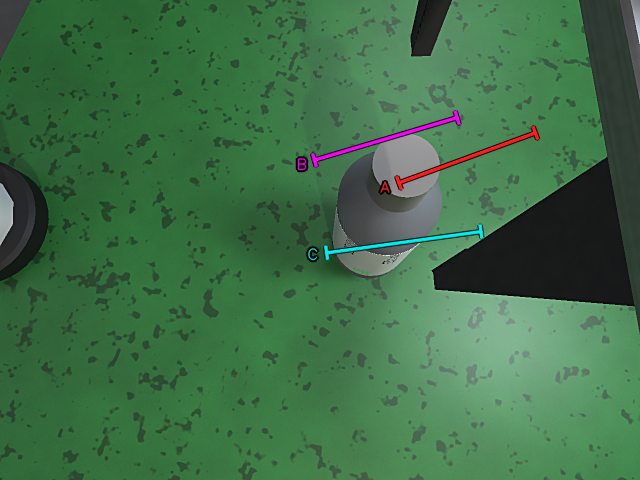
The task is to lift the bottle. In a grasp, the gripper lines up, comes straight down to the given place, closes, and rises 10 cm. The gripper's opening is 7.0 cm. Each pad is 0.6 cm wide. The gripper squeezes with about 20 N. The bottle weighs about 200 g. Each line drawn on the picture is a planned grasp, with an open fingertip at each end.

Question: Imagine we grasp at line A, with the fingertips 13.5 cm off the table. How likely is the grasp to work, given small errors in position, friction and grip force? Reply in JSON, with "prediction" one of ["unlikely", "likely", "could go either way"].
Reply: {"prediction": "unlikely"}
